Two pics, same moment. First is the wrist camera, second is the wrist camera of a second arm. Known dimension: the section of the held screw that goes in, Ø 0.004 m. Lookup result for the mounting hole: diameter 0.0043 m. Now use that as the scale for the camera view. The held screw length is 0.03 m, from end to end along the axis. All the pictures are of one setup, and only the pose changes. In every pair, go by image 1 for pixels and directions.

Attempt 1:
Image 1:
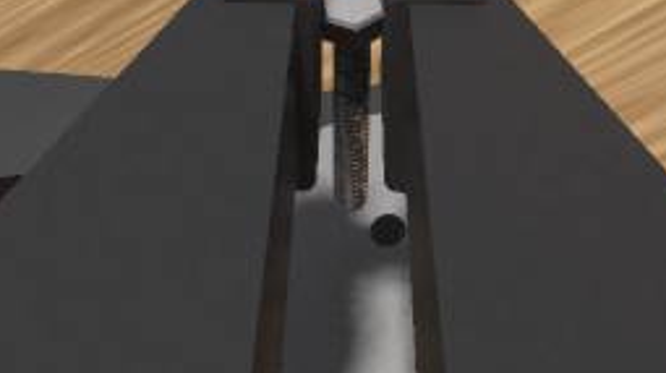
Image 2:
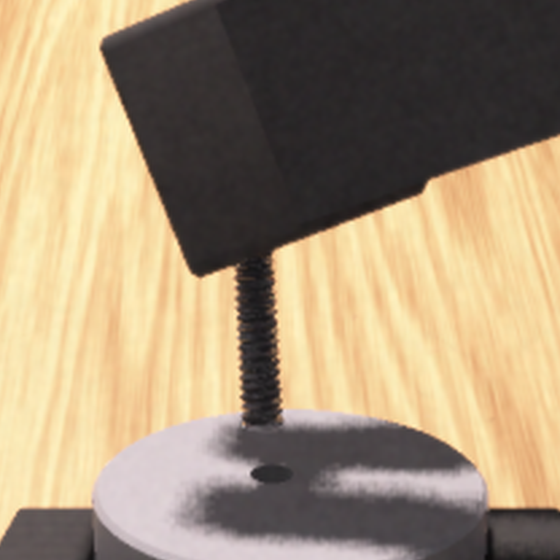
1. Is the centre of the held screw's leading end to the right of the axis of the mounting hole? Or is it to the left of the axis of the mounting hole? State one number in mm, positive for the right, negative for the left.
-3.5
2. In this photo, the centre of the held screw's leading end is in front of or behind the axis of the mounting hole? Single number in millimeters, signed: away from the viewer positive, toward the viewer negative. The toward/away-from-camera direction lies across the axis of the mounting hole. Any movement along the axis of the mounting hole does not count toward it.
0.9
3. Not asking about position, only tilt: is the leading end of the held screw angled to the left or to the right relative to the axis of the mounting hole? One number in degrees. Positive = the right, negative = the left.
-8
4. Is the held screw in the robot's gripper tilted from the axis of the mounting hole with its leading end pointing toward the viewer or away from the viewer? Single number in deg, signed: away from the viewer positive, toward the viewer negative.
-3
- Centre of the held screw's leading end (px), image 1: (350, 197)
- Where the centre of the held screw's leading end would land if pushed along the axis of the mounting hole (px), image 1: (357, 229)

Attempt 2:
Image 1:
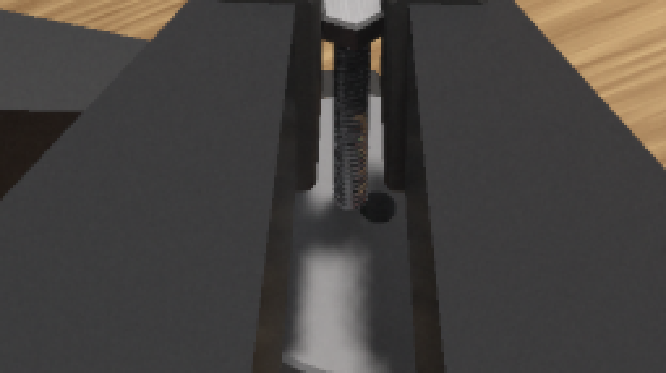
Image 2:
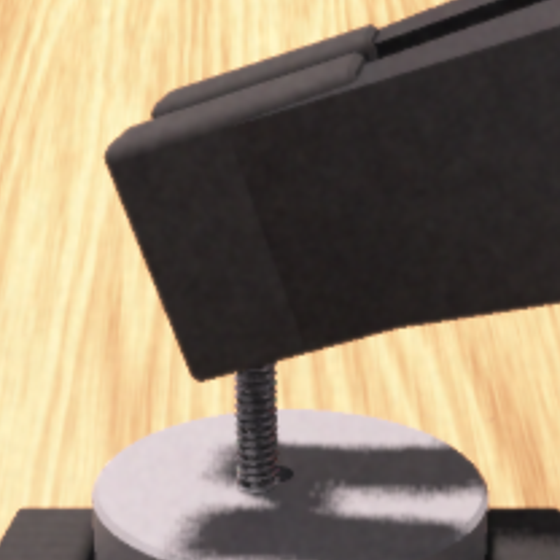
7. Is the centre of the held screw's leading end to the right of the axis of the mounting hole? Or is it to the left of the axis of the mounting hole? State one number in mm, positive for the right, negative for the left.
-3.2
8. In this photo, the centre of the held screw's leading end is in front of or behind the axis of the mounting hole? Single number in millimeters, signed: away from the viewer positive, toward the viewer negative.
0.5
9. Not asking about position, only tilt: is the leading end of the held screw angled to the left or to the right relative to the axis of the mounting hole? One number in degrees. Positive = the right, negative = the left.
4
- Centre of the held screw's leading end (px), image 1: (350, 197)
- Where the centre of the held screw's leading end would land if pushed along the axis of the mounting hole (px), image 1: (350, 199)

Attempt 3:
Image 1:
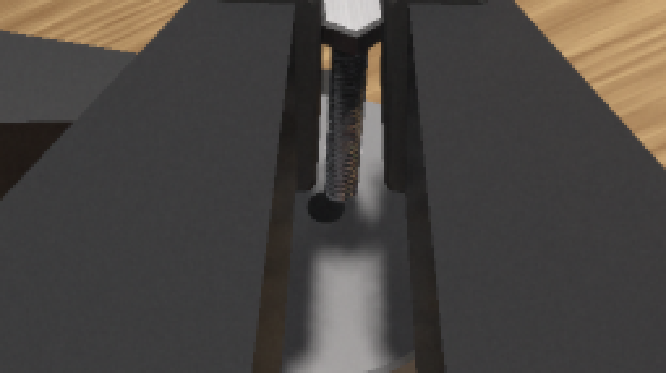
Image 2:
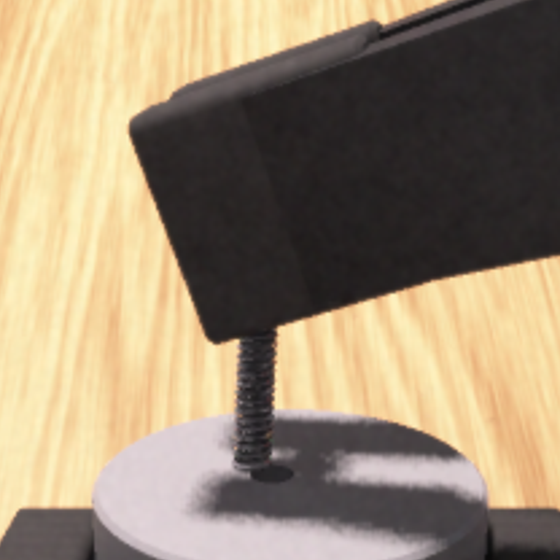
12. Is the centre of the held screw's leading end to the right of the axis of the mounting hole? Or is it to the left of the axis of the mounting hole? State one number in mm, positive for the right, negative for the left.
1.7
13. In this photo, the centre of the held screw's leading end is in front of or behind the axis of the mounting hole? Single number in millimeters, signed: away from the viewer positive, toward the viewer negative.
2.2
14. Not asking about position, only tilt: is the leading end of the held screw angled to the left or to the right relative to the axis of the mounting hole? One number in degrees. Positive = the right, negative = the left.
-2
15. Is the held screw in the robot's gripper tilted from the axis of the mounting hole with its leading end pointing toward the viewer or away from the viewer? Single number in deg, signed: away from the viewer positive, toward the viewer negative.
3
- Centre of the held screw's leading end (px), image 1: (341, 189)
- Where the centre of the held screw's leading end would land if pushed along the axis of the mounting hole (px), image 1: (341, 190)

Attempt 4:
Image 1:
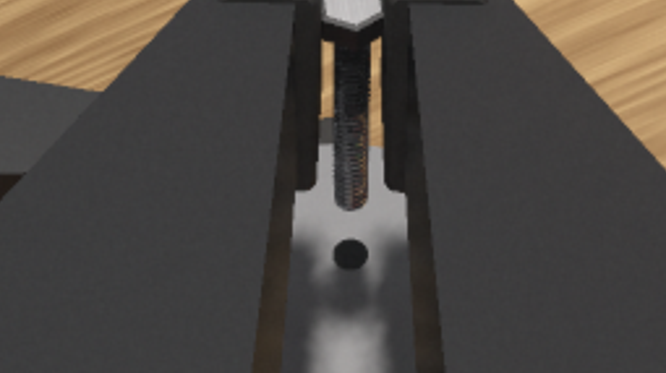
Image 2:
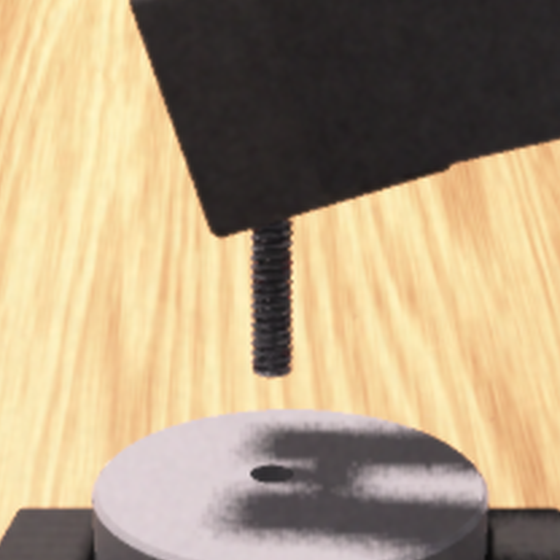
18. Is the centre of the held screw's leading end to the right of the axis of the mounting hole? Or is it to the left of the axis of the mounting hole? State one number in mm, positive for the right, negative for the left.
0.0
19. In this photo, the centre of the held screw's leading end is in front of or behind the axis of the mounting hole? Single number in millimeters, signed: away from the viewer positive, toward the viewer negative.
0.0
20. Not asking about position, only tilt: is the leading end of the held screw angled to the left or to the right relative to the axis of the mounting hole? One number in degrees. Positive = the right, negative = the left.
0
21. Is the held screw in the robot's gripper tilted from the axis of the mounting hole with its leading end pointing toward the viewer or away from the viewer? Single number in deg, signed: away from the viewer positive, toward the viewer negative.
0
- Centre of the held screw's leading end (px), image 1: (350, 197)
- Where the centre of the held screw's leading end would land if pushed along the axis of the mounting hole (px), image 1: (350, 254)

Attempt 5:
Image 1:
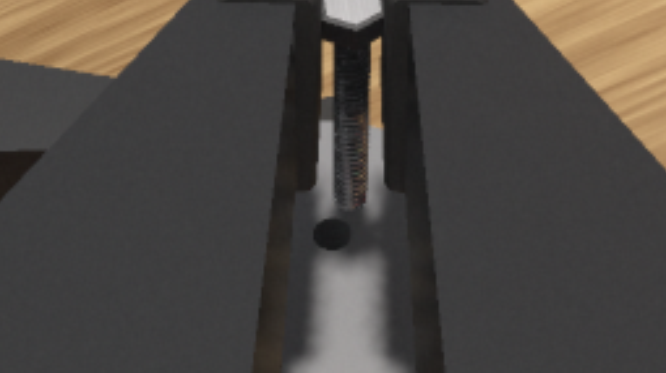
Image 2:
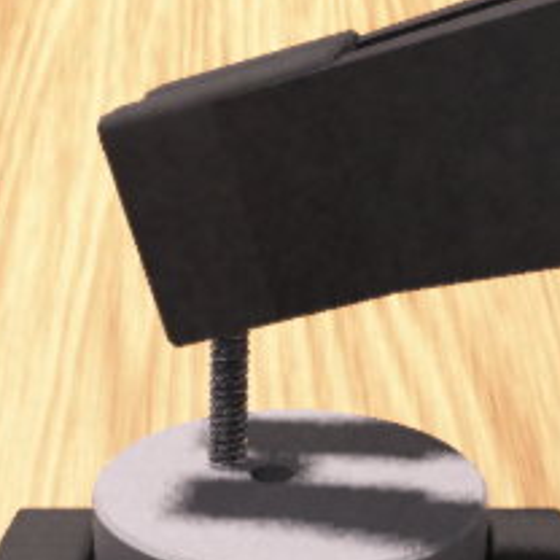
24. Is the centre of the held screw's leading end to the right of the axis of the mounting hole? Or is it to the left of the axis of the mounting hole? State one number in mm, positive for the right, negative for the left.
2.0
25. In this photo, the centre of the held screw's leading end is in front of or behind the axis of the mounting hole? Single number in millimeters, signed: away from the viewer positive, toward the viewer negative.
4.7
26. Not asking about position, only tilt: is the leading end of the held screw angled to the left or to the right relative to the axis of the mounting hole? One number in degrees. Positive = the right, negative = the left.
0
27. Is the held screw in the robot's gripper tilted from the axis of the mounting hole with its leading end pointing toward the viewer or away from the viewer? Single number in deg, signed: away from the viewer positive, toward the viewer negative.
2
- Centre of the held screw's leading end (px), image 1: (350, 197)
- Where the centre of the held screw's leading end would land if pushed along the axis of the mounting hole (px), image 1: (350, 199)

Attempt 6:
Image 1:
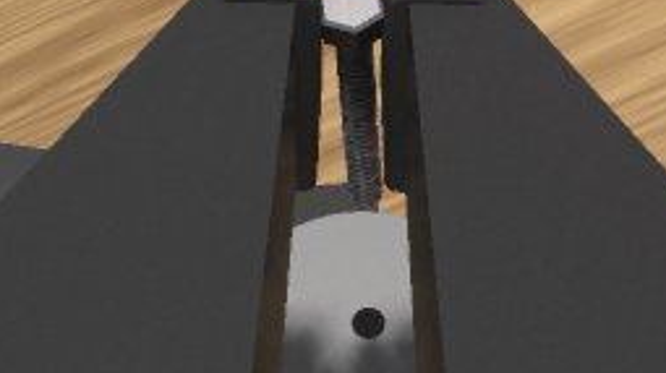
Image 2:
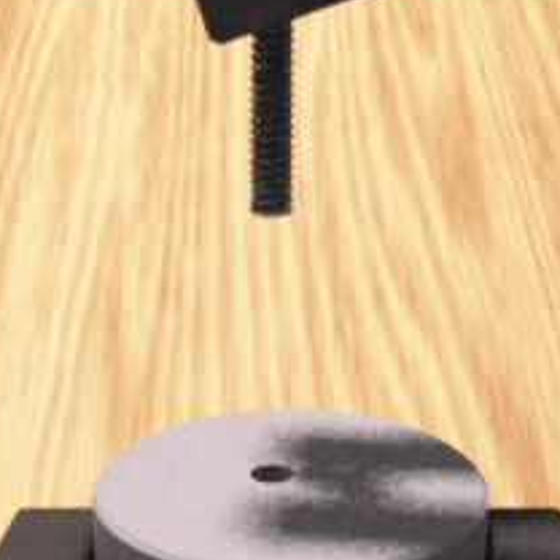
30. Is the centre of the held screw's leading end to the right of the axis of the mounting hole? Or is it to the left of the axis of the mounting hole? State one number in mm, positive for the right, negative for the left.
-0.1
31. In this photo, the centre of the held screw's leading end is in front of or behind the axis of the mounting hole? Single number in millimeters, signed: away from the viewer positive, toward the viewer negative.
0.0
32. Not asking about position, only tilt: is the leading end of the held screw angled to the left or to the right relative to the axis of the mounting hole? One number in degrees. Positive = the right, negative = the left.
2
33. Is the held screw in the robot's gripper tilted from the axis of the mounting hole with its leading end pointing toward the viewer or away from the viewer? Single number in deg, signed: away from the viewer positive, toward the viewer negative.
1
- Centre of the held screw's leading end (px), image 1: (365, 193)
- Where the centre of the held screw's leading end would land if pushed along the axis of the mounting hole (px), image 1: (367, 322)
